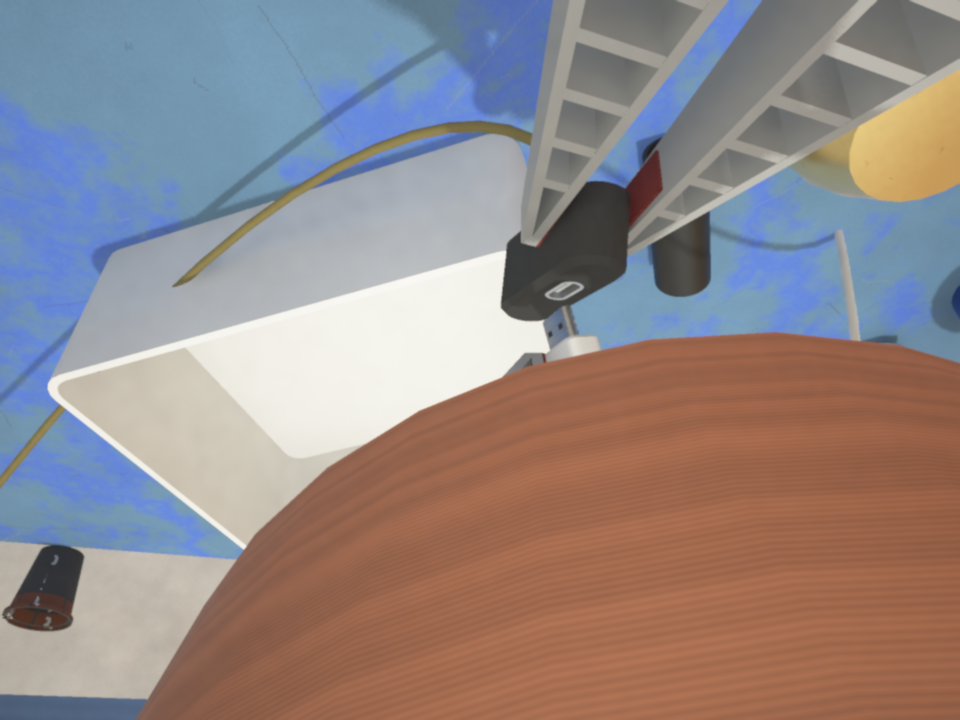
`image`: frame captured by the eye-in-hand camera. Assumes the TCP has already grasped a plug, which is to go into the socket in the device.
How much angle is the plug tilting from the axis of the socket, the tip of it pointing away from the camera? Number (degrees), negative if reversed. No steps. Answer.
1

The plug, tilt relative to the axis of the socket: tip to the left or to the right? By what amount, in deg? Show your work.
Tip at [556, 314]
10 mm back along its center line: [570, 363]
If it were straight, that would be at [552, 364]
The difference has a component of 18.1 px to the right
At about 5.45 px/mm, that's 18.1 / 5.45 = 3.3 mm
Its back end leans asin(3.3 / 10) = 19° that way, so its tip points to the left
Answer: 19° left

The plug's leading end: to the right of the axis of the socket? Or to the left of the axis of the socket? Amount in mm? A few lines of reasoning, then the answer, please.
Tip at [556, 314], socket at [564, 290]
Gap along the axis ≈ 6.3 mm
Pushed straight in, it lands at [558, 283]
Its miss has a component of 6.0 px to the left
Scale that way ≈ 5.18 px/mm
Offset = 6.0 / 5.18 = 1.2 mm
Answer: 1.2 mm left

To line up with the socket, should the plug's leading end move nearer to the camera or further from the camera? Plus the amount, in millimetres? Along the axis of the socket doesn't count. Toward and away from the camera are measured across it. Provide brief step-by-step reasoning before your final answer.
Tip at [556, 314], socket at [564, 290]
Gap along the axis ≈ 6.3 mm
Pushed straight in, it lands at [558, 283]
Its miss has a component of 7.5 px nearer to the camera
Scale that way ≈ 1.97 px/mm
Offset = 7.5 / 1.97 = 3.8 mm
Answer: 3.8 mm further

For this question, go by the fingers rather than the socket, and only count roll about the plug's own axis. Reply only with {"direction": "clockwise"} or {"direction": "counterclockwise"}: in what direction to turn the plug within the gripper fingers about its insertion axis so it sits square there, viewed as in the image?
{"direction": "counterclockwise"}

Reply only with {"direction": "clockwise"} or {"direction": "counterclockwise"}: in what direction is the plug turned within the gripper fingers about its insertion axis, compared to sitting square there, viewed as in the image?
{"direction": "clockwise"}
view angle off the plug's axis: 70°
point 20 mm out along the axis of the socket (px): [556, 389]
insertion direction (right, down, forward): [0.10, -0.96, 0.28]
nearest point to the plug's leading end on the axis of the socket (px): [561, 321]
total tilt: 19°
